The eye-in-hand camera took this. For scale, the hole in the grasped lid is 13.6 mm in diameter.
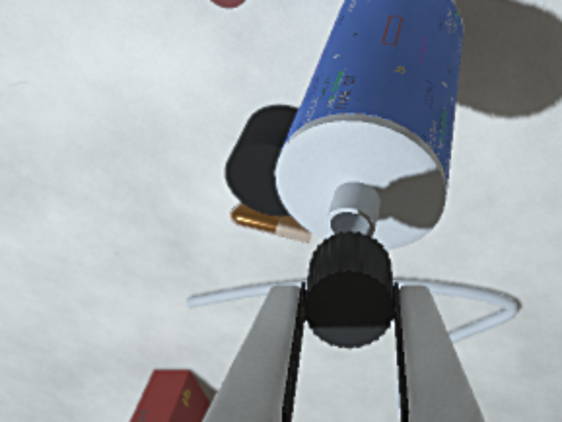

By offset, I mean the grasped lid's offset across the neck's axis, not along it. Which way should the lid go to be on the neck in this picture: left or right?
left
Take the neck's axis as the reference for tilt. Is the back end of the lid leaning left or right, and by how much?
Right, 6°
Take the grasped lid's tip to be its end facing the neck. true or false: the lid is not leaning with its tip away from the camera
false
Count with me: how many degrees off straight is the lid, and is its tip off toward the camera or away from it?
19 degrees, away from the camera.
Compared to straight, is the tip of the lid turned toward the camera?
No
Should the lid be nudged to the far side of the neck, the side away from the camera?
Yes
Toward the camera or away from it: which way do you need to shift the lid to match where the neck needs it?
Away
